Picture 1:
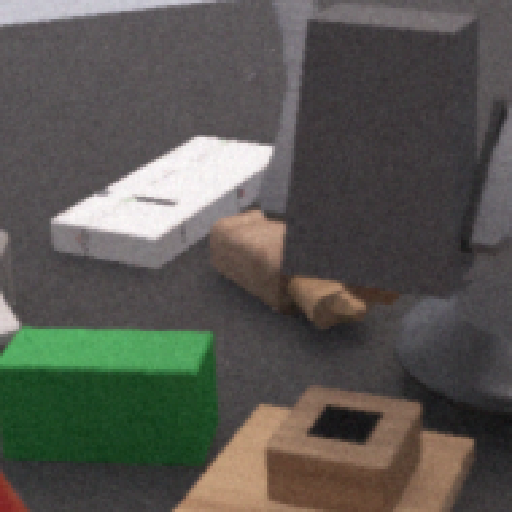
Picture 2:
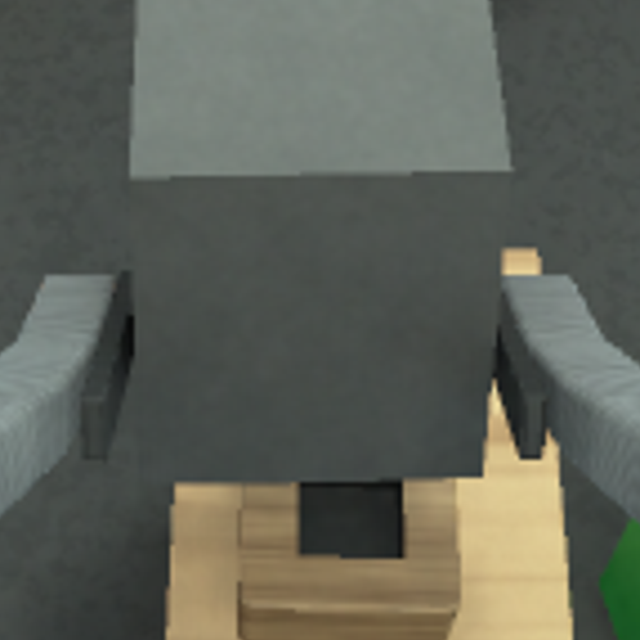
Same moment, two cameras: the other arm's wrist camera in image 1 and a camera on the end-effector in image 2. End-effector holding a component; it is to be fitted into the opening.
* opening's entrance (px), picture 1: (345, 424)
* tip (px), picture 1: (379, 295)
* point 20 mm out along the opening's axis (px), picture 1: (342, 328)
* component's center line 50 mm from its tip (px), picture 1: (394, 21)
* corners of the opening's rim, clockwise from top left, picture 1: (326, 404), (384, 413), (364, 445), (304, 435)
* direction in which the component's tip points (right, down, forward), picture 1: [-0.04, 0.96, 0.29]
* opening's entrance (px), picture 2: (350, 509)
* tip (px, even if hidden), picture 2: (306, 401)
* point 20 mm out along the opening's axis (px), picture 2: (367, 418)
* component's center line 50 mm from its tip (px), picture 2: (316, 70)
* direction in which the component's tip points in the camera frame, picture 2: [0.00, 0.61, 0.79]
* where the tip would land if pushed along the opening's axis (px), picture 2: (292, 524)
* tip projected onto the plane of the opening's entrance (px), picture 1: (381, 424)

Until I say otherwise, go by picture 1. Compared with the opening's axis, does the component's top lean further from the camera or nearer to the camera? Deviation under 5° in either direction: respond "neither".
neither

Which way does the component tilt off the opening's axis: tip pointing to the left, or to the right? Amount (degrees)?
left, 4°

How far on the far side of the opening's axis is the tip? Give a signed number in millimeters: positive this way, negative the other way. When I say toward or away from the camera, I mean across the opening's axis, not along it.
0

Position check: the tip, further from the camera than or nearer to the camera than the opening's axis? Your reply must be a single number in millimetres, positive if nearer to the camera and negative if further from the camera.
0

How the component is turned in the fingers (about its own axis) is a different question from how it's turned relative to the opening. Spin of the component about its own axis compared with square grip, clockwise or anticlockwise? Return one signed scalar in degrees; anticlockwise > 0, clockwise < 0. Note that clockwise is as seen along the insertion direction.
1

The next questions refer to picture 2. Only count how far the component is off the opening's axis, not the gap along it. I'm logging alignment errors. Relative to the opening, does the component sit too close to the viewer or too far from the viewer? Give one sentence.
It sits too close to the viewer.

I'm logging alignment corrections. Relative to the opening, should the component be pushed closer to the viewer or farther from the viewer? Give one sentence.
It should be pushed farther from the viewer.

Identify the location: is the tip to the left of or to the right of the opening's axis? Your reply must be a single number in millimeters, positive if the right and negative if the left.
-6
